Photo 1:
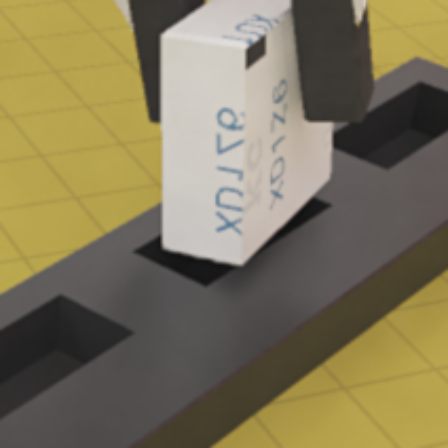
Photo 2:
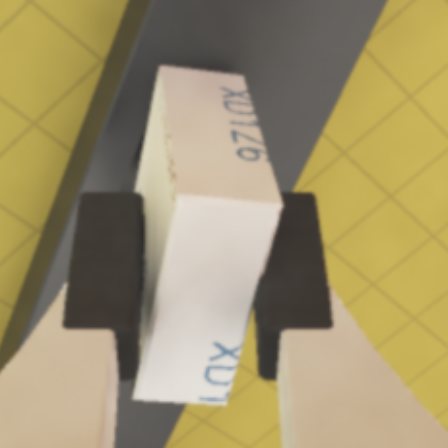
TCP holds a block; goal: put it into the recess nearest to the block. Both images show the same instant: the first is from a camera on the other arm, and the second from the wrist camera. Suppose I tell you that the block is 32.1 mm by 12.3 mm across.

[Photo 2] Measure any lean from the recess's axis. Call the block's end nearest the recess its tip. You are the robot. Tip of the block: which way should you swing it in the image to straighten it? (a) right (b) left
b

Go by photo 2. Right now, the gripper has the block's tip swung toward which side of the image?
Right

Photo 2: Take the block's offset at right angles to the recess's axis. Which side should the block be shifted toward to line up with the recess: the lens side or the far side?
the far side

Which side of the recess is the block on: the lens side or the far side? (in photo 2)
the lens side

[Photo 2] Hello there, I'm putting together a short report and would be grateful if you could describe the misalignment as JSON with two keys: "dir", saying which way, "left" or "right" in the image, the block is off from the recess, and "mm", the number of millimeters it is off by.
{"dir": "right", "mm": 2.0}

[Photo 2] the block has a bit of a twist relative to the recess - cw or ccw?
ccw

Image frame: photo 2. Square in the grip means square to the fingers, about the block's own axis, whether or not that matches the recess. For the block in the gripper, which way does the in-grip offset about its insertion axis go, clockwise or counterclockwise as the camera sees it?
clockwise

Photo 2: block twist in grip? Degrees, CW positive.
+11°

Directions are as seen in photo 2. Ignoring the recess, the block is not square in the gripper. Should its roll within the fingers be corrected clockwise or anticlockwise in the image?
Anticlockwise

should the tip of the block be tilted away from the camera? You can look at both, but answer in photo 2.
no

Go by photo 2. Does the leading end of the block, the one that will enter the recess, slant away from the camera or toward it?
away
